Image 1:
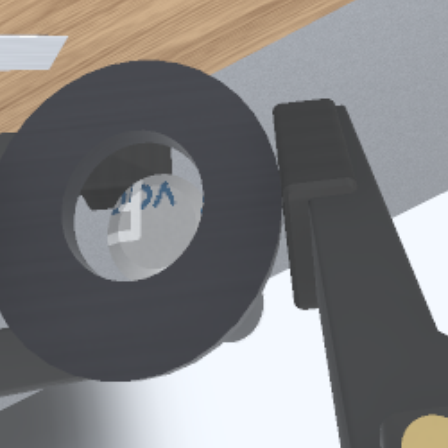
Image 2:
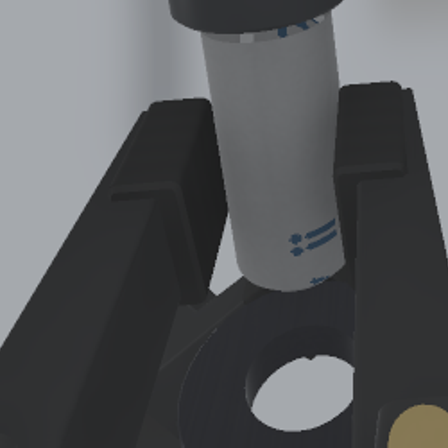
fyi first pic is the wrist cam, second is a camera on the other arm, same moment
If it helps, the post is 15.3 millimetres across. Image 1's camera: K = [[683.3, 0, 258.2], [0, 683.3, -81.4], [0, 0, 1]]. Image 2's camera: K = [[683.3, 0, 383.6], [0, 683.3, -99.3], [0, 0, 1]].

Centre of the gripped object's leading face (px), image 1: (141, 210)
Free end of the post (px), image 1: (157, 225)
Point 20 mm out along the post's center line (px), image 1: (129, 196)
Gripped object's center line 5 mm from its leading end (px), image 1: (133, 202)
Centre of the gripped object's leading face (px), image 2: (304, 373)
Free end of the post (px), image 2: (299, 257)
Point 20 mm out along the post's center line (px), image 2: (316, 385)
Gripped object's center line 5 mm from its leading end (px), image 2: (308, 403)
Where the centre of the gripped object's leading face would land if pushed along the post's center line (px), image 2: (287, 250)
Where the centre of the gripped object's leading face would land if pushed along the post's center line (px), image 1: (166, 237)

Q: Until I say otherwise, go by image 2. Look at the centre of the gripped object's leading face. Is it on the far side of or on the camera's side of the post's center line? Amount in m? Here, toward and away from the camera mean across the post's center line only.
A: 0.0016 m to the far side

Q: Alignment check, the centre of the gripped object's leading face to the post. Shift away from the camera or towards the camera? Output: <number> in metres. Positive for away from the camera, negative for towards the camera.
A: -0.0016

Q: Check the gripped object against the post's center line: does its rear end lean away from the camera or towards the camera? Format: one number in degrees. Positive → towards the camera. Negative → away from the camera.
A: 0.0

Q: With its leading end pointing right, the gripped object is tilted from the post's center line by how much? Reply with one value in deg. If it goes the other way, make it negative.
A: +0.1
